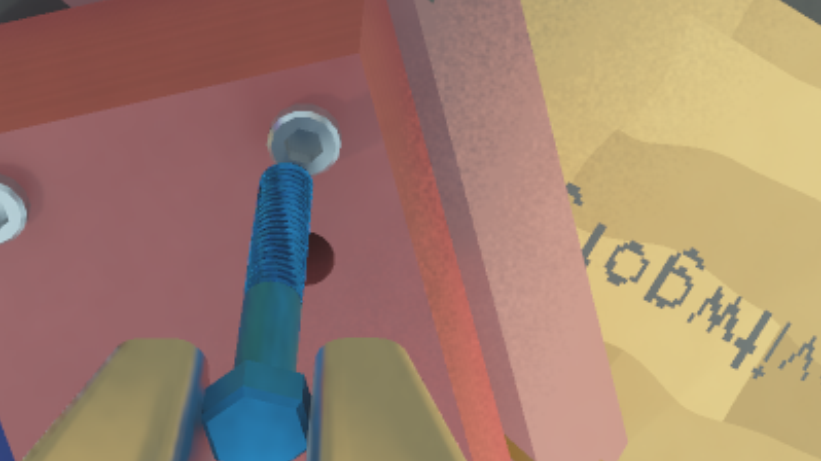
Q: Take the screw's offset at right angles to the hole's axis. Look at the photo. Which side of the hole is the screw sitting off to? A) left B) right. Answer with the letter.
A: A

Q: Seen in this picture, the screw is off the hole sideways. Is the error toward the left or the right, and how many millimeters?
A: Toward the left, 2.1 mm

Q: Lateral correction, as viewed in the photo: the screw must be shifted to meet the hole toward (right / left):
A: Right

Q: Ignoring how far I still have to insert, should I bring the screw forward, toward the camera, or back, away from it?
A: I should bring it back.

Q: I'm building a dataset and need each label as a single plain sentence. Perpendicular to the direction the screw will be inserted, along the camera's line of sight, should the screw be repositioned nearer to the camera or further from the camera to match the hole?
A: It should be repositioned further from the camera.

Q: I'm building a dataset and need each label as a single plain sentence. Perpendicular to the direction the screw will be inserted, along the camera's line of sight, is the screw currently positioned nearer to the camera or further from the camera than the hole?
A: It is positioned nearer to the camera.

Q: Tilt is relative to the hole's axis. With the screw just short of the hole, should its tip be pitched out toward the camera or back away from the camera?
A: Back away from the camera

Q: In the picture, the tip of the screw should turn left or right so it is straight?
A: right
